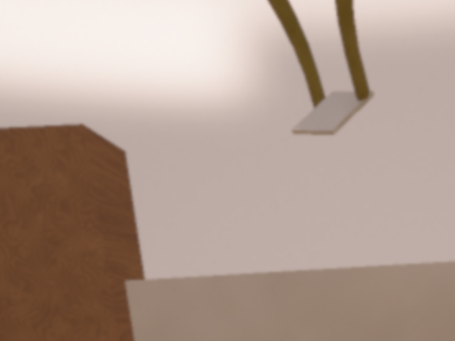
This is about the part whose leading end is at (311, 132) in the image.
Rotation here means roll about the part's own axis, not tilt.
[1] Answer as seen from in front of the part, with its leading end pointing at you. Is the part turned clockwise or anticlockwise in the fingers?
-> clockwise

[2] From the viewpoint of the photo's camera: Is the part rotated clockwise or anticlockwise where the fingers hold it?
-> clockwise

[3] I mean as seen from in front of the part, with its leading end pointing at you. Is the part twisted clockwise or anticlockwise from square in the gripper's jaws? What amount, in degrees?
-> 15° clockwise
